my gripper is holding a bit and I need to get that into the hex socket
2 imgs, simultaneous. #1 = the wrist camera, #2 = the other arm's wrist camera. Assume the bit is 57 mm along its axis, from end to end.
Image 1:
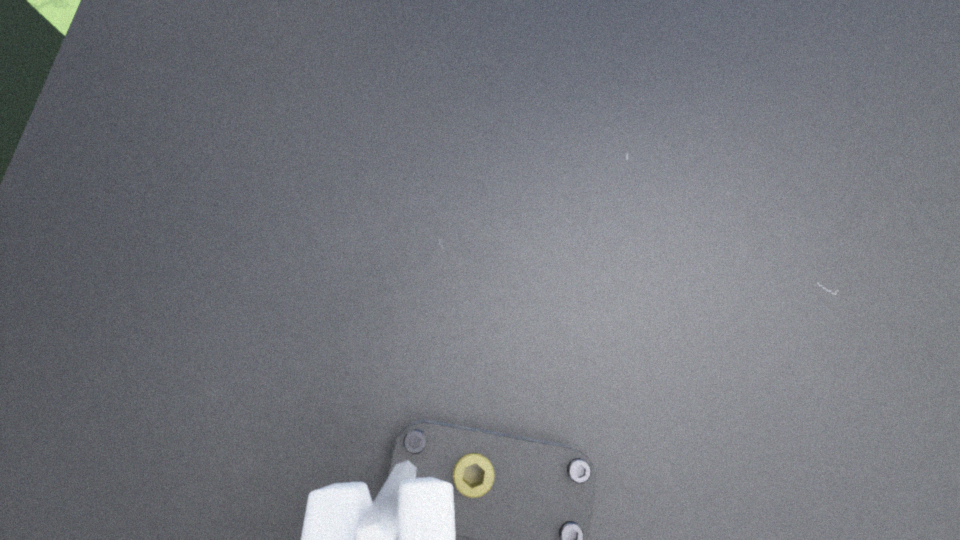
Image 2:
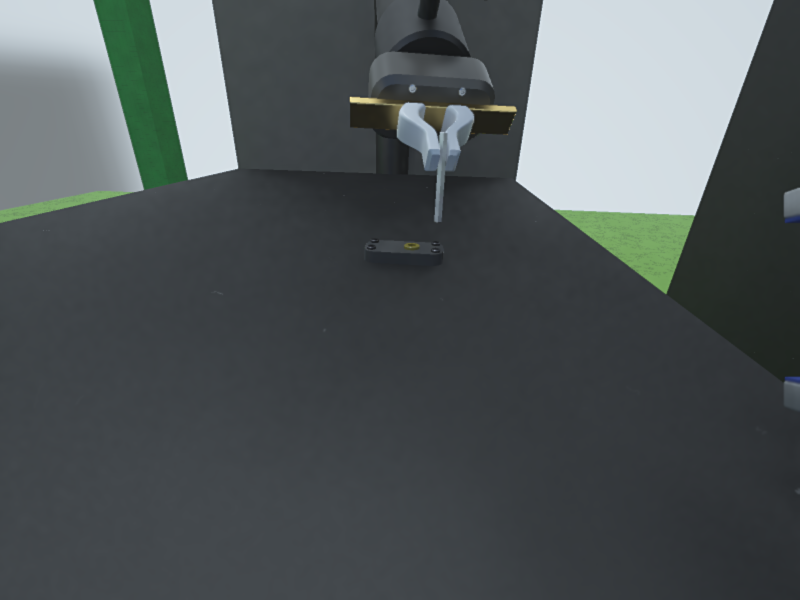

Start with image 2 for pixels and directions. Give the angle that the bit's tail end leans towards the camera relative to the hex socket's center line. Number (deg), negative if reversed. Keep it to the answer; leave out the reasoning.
0

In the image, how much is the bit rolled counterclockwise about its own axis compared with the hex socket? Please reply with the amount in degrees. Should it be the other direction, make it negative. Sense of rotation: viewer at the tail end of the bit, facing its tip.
-1

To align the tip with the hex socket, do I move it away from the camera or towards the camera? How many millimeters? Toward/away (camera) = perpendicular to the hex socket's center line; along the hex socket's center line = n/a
1.1 mm away

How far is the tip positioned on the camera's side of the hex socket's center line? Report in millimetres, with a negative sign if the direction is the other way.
1.1
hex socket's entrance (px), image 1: (473, 475)
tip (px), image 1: (405, 472)
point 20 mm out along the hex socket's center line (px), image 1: (479, 490)
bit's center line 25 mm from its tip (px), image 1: (395, 495)
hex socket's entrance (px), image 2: (411, 245)
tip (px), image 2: (437, 221)
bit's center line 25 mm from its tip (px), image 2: (440, 184)
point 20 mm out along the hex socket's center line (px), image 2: (412, 217)
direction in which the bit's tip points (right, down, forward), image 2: [-0.02, 0.90, 0.43]
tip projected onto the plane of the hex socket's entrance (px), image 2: (436, 246)
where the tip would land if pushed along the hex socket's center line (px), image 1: (410, 461)
